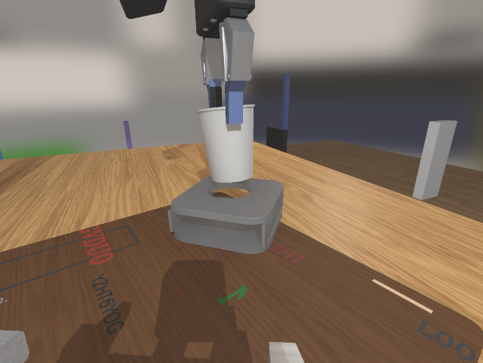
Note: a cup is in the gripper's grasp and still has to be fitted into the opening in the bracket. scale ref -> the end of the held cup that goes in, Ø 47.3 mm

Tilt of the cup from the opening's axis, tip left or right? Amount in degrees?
Right, 4.6°
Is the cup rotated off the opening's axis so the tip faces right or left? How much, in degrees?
Right, 4.6°
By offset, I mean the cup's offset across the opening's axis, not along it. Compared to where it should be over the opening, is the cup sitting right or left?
right
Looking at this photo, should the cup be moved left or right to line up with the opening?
It should be moved left.
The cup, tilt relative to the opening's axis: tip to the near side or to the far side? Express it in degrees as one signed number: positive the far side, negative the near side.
-4.0
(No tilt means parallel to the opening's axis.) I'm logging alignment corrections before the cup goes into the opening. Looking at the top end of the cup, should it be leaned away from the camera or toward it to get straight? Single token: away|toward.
toward
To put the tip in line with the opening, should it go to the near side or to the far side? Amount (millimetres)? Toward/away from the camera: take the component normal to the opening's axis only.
Can't tell exactly from this view: somewhere between 10.0 mm to the near side and 4.0 mm to the far side. A closer look or another angle would help.
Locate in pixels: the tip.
[232, 176]
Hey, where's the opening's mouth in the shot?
[229, 190]
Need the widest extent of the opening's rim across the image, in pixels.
44 px
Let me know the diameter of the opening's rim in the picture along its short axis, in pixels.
16 px
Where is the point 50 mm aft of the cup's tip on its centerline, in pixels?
[227, 132]
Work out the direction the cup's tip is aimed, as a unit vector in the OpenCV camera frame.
[0.09, 0.96, 0.26]
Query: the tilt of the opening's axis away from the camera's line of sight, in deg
68.9°
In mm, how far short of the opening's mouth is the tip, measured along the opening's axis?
13.6 mm
